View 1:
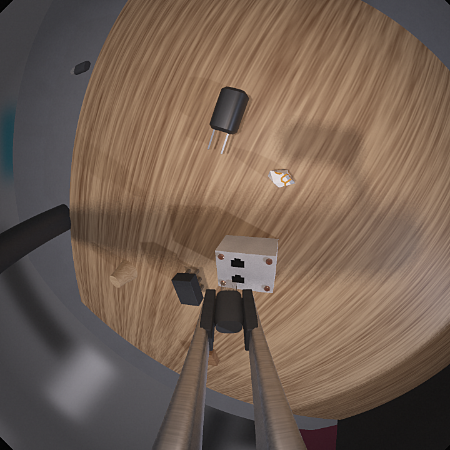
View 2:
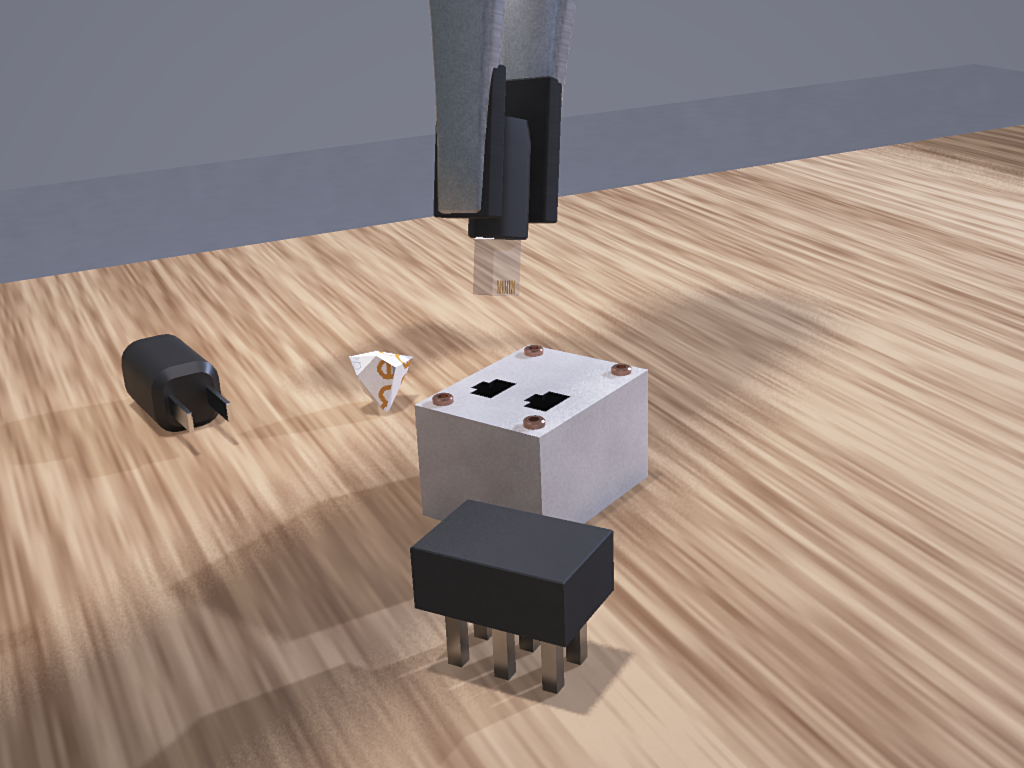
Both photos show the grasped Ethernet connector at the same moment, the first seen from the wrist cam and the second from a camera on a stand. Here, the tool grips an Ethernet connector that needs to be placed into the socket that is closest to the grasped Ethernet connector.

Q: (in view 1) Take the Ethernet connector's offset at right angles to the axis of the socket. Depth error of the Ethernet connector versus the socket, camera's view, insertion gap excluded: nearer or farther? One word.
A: farther
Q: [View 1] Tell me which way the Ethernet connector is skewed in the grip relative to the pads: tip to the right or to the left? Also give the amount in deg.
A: 0°
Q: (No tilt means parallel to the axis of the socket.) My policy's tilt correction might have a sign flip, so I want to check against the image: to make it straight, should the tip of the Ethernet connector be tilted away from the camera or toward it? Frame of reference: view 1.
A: The tip should be tilted toward the camera.
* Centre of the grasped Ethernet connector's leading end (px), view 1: (228, 285)
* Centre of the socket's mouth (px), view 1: (237, 263)
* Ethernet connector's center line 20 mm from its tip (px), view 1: (228, 300)
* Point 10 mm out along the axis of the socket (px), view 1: (234, 270)
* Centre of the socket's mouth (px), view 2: (493, 388)
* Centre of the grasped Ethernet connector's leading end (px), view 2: (496, 295)
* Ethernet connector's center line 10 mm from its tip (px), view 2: (497, 257)
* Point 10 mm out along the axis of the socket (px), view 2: (491, 354)
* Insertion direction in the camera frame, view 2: [0.04, 0.92, 0.38]
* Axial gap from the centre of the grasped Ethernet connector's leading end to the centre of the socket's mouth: 2.7 cm
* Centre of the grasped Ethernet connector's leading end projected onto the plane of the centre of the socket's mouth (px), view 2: (500, 390)
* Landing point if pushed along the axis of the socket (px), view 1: (237, 266)
